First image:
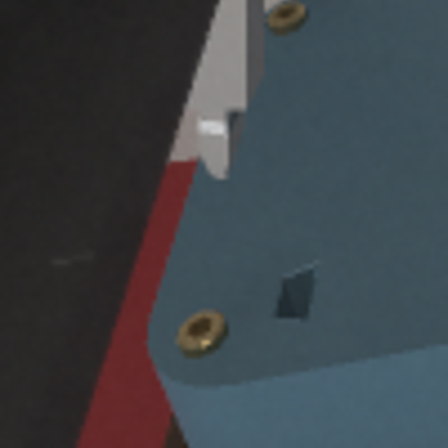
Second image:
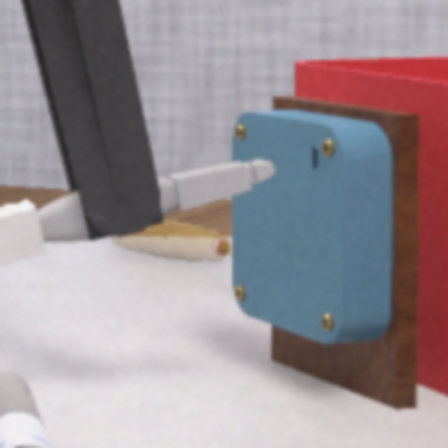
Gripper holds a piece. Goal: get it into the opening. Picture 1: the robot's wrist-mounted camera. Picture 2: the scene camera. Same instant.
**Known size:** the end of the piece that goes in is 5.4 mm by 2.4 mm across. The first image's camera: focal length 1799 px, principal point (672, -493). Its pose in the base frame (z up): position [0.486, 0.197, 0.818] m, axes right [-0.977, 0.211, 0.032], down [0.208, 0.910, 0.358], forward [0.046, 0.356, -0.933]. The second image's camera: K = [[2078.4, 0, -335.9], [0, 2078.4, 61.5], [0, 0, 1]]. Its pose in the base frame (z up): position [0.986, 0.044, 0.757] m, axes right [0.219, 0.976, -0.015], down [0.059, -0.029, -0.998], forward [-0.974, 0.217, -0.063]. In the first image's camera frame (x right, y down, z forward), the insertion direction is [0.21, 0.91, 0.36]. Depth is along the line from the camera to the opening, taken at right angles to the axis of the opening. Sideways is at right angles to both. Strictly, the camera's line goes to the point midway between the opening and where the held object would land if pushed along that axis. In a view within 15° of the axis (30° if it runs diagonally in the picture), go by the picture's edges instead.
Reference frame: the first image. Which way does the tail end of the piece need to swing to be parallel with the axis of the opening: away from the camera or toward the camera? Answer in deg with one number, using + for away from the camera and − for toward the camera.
-8

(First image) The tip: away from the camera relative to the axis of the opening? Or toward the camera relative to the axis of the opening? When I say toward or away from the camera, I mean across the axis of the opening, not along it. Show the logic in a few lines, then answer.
The first image: tip at (222, 171), opening at (295, 293)
The second image: tip at (273, 168), opening at (314, 158)
Let g be the gap along the axis, d the offset away from the first image's camera, and s the offset to the right in the first image
s ≈ -1.9 mm
In the first image it looks 11.1 mm out along the axis: 0.77 g + 0.64 d = 11.1
In the second image it looks 1.9 mm across the axis (down is positive): 0.96 d + 0.29 s = 1.9
Solving: g = 12.3 mm, d = 2.6 mm
Final answer: Away

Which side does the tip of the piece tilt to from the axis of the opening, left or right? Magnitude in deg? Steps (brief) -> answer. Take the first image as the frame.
Tip at (222, 171)
10 mm back along its center line: (217, 55)
If it were straight, that would be at (184, 73)
The difference has a component of 37.3 px right
At about 13.22 px/mm, that's 37.3 / 13.22 = 2.8 mm
Its tail end leans asin(2.8 / 10) = 16° that way, so its tip points left
Final answer: Left, 16 deg

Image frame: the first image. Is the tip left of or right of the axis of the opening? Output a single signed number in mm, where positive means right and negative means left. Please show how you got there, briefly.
Tip at (222, 171), opening at (295, 293)
Gap along the axis ≈ 12.3 mm
Pushed straight in, it lands at (266, 285)
Its miss has a component of 24.5 px left
Scale that way ≈ 12.75 px/mm
Offset = 24.5 / 12.75 = 1.9 mm
Final answer: -1.9
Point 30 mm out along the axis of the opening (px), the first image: (184, 0)
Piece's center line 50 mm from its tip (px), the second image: (68, 219)
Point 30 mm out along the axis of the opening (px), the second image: (199, 163)
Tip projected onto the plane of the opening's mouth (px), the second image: (320, 166)

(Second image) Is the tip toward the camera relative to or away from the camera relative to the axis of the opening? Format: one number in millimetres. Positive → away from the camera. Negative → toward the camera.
-2.6
